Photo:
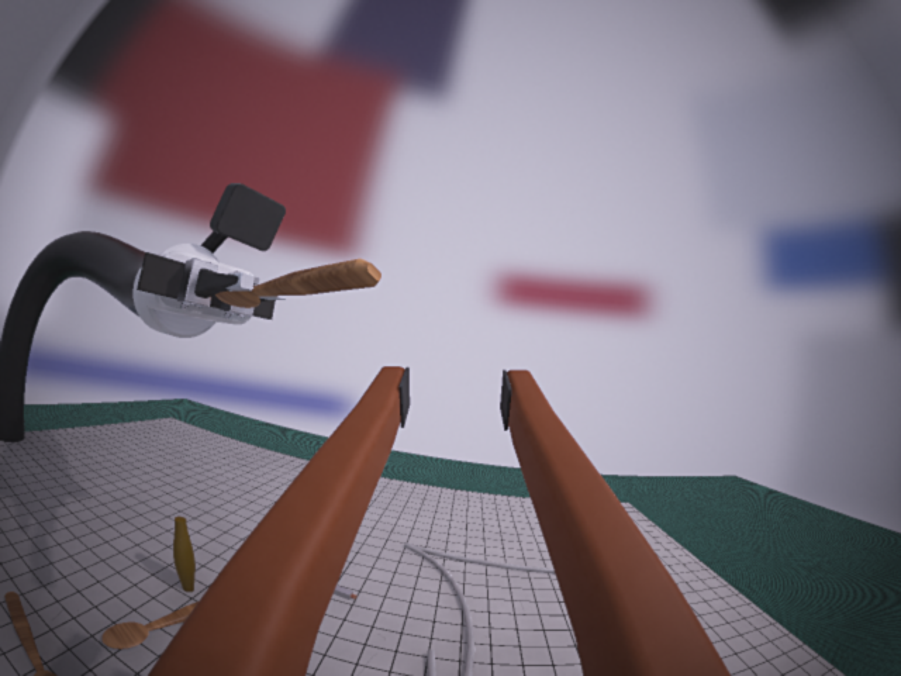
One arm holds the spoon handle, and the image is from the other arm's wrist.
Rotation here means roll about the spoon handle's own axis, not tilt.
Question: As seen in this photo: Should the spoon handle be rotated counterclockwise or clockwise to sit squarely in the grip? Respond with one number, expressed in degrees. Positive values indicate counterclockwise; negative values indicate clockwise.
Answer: 18
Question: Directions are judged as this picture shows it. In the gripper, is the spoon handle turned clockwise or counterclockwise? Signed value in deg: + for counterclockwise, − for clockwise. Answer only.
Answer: -18
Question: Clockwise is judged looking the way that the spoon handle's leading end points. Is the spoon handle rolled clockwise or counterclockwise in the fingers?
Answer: counterclockwise
